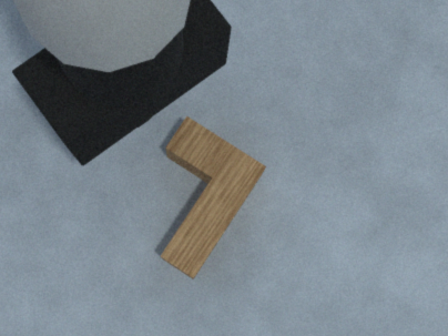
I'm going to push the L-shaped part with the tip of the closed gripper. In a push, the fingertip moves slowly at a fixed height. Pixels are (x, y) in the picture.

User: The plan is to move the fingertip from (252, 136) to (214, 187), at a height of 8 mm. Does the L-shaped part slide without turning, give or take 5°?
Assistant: Yes
